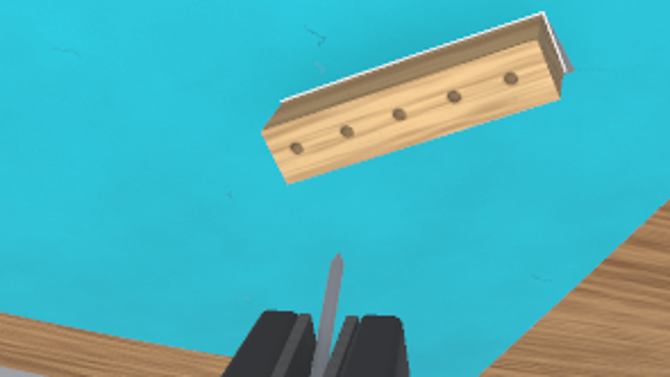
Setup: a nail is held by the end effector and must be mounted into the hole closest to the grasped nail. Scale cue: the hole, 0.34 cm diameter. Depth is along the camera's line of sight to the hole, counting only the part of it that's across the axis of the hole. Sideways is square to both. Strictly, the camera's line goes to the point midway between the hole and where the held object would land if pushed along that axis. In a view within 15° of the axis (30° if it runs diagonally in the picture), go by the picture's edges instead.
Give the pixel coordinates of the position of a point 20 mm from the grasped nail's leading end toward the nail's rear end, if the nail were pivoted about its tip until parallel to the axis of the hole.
(313, 311)
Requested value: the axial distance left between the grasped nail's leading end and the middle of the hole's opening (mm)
61.8
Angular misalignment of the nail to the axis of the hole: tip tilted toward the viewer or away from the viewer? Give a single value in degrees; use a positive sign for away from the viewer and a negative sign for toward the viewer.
4
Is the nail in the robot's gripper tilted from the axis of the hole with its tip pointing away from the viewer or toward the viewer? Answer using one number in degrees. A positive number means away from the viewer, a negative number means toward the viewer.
4
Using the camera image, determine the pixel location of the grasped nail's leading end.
(339, 253)
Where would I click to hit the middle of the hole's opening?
(399, 115)
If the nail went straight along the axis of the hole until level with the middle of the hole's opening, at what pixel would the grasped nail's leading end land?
(398, 123)
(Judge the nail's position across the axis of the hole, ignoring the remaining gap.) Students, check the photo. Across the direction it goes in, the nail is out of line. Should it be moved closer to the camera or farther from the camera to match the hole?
Closer
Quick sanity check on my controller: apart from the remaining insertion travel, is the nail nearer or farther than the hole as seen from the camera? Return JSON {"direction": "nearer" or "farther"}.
{"direction": "farther"}
